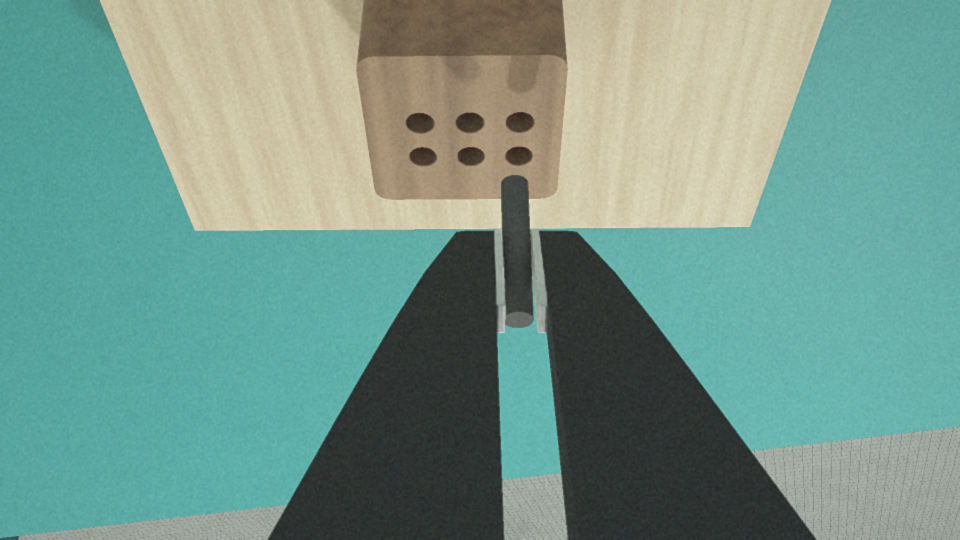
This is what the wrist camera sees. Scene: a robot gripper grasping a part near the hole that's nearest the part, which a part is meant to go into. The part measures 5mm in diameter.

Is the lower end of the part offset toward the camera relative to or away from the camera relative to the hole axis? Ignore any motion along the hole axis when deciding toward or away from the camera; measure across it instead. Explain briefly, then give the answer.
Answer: Tip at (514,183), hole at (520,122)
Gap along the axis ≈ 13.4 mm
Pushed straight in, it lands at (513,130)
Its miss has a component of 7.1 px away from the camera
Scale that way ≈ 3.69 px/mm
Offset = 7.1 / 3.69 = 1.9 mm
Answer: Away
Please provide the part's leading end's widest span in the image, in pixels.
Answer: 28 px
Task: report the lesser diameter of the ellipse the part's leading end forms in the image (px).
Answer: 18 px
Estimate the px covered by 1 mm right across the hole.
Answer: 5.3
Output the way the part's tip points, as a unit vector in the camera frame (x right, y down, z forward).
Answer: [0.00, -0.82, 0.58]
